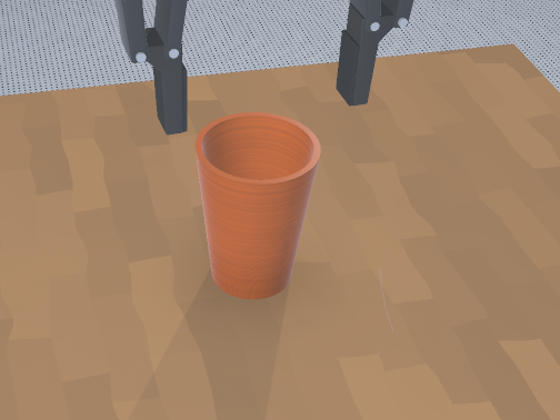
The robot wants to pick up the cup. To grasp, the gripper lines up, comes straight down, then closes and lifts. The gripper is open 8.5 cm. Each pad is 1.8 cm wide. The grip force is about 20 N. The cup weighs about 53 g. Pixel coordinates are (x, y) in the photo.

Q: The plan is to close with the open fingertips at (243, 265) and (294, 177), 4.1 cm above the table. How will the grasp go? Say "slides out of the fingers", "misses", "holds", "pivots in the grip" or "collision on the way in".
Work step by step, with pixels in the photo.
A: Way in: clear.
The fingers overlap it by 4.8 cm from their tips.
Width at the pads: 6.2 cm
Once gripped, the pads press on it head-on.
Weight: about 53 g
Center of mass: (254, 214), 0.9 cm horizontally from the middle of where it's gripped
The pads can hold that.
Answer: holds
